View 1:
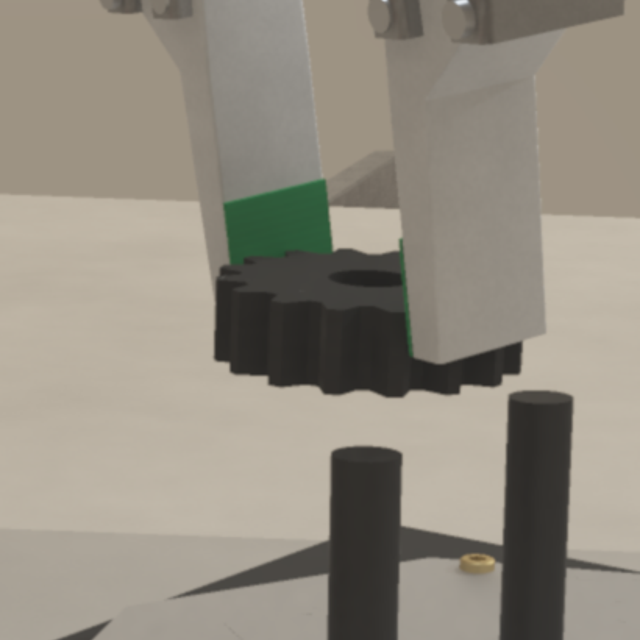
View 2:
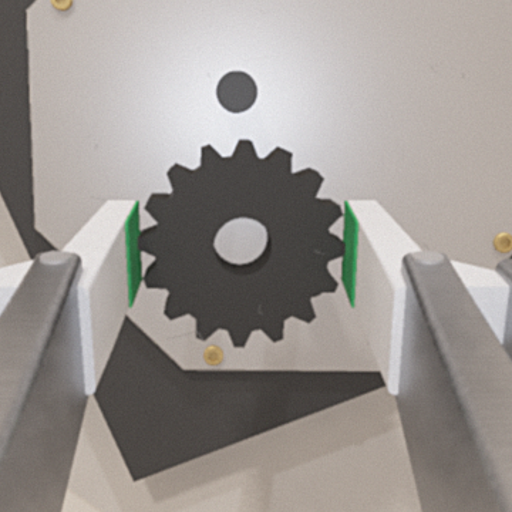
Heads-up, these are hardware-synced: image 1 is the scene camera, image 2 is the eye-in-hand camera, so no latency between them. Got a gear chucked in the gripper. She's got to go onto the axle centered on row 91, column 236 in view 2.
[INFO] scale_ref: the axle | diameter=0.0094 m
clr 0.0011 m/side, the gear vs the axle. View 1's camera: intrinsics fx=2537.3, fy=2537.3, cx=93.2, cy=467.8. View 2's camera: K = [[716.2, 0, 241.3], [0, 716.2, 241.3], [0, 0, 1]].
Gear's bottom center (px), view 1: (366, 359)
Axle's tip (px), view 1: (540, 396)
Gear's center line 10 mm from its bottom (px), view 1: (370, 288)
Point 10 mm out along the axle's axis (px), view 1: (543, 328)
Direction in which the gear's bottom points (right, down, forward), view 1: [-0.02, 0.96, 0.28]
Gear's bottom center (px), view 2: (240, 237)
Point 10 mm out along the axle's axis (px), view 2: (237, 90)
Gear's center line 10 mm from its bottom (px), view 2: (242, 245)
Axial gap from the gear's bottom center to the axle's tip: 8.6 mm
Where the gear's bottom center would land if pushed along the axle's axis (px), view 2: (239, 230)
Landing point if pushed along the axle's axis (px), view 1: (365, 420)
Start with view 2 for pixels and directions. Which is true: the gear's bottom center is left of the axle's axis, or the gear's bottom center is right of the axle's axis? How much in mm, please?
Right, 0.6 mm
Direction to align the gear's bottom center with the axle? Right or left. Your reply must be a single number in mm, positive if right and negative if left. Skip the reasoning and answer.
-0.6
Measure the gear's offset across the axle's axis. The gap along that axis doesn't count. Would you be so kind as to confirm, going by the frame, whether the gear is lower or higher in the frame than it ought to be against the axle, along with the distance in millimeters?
Lower, 30.9 mm
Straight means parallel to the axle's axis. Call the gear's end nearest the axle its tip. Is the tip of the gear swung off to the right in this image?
No.
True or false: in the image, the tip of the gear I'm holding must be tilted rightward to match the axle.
True
